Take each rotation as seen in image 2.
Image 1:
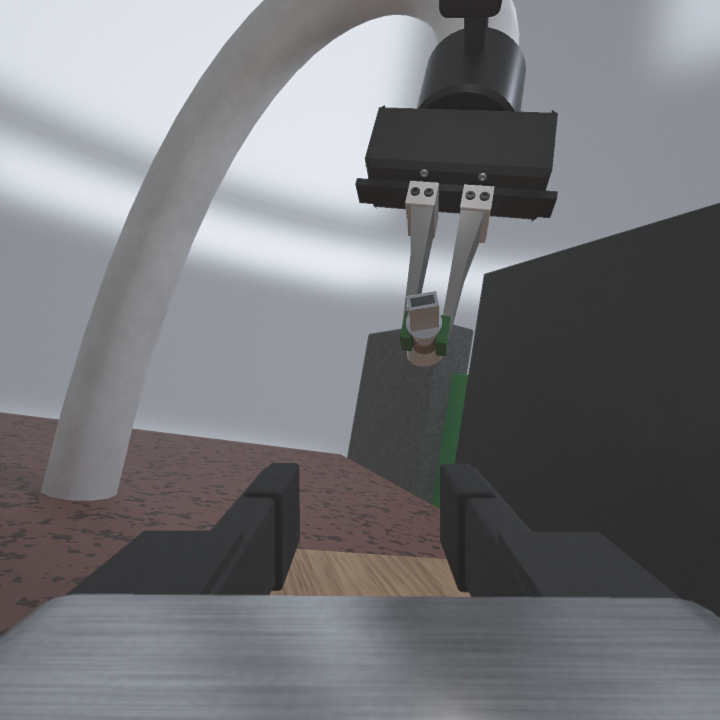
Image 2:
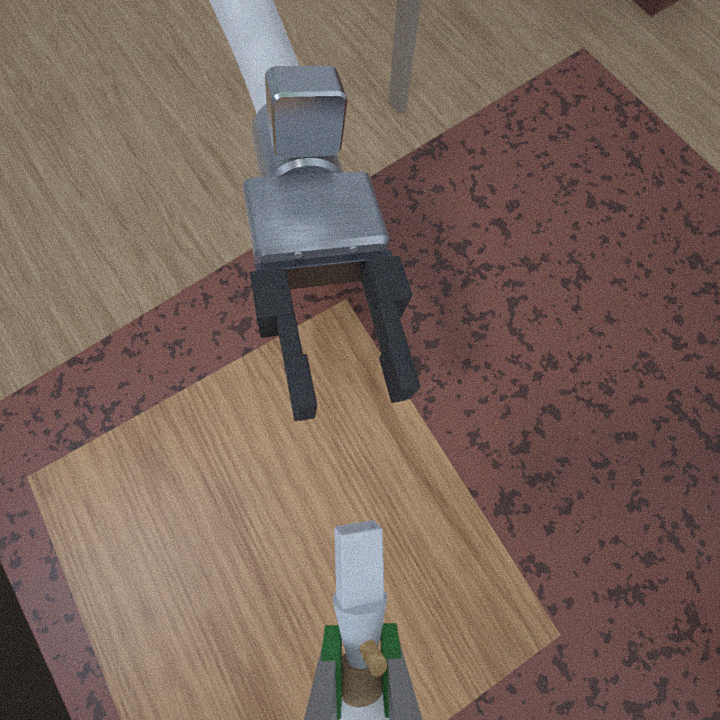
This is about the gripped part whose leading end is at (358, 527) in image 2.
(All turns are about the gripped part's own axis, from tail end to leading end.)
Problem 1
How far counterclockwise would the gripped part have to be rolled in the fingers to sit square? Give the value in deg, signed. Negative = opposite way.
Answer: -19
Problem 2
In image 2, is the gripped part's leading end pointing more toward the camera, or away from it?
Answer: toward
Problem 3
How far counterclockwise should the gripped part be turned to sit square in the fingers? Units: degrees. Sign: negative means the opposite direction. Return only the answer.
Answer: -19
